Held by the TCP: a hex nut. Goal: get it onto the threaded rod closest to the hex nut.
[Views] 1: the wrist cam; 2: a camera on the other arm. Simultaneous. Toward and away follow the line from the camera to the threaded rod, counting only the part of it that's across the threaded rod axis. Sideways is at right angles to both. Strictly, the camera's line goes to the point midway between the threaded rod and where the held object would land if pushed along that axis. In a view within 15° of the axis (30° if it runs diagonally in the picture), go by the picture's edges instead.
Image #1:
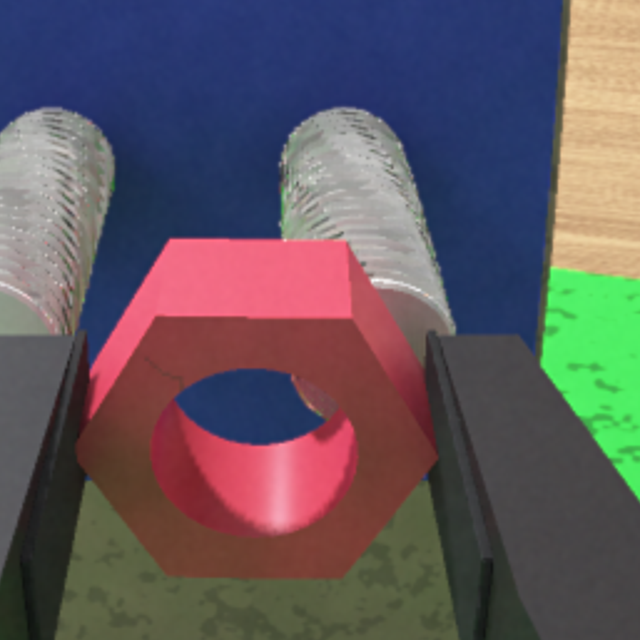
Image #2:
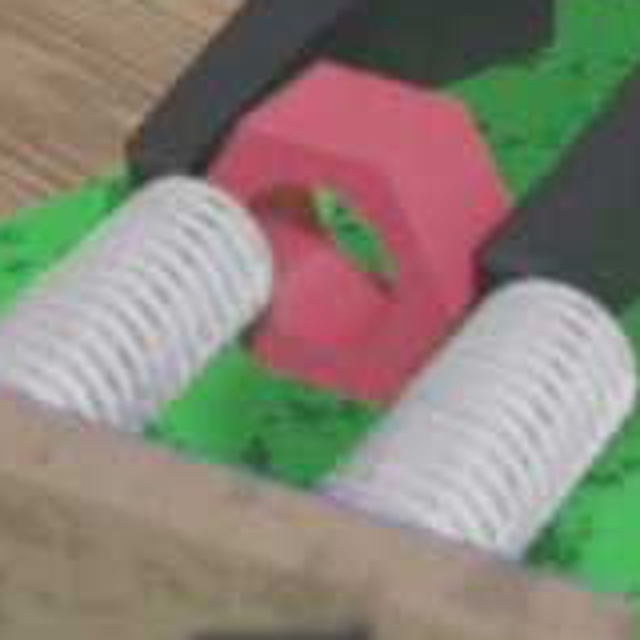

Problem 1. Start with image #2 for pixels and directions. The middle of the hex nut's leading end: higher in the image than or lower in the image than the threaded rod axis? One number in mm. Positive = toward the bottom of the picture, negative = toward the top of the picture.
7.9
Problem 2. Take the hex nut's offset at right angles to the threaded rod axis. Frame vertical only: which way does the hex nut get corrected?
Toward the top
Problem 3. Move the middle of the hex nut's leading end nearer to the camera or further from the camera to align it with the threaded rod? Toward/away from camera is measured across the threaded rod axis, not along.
Further
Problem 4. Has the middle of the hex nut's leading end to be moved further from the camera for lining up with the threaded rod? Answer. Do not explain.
Yes
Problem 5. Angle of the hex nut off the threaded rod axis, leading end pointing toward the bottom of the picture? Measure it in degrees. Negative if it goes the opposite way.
-3
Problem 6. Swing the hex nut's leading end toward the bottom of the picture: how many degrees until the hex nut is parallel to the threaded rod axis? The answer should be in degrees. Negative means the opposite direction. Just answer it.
3
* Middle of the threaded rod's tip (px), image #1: (374, 360)
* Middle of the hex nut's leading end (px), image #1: (258, 368)
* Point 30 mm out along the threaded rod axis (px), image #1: (406, 560)
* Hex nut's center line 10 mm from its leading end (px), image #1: (255, 431)
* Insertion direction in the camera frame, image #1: [0.00, -0.34, 0.94]
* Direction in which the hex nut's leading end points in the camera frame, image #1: [0.03, -0.38, 0.93]
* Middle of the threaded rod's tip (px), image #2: (202, 251)
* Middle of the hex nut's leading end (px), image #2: (313, 268)
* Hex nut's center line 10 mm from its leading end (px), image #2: (369, 220)
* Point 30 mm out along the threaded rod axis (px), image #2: (364, 105)
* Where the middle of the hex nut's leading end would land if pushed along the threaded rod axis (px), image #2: (302, 278)
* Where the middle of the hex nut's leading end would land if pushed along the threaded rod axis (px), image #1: (258, 358)
